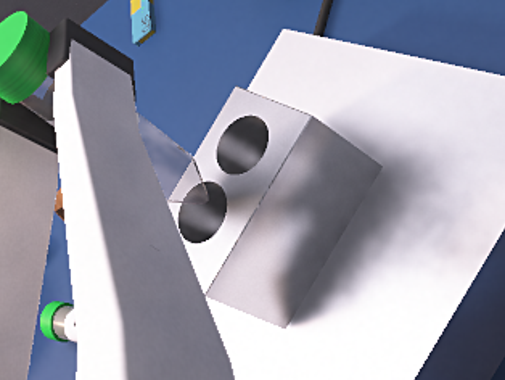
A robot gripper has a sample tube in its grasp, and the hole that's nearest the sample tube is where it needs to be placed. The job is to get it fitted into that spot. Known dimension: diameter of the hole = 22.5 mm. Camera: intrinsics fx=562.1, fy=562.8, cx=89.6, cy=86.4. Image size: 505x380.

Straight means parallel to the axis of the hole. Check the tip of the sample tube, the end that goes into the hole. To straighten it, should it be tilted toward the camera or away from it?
Toward the camera
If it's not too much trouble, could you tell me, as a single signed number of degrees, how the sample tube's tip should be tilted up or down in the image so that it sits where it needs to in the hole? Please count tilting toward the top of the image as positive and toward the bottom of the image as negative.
+7°
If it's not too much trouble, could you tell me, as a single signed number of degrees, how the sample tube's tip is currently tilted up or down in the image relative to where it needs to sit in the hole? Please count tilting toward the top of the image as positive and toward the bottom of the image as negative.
-7°
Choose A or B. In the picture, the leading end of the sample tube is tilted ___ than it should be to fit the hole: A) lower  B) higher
A
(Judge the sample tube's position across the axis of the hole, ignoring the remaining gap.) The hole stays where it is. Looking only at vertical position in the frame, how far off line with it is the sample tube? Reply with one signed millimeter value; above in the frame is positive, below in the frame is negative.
+4.3 mm
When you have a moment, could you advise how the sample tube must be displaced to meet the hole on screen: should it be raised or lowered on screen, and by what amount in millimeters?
Lowered, 4.3 mm
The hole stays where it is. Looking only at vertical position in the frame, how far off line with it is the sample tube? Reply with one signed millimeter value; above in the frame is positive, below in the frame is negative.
+4.3 mm
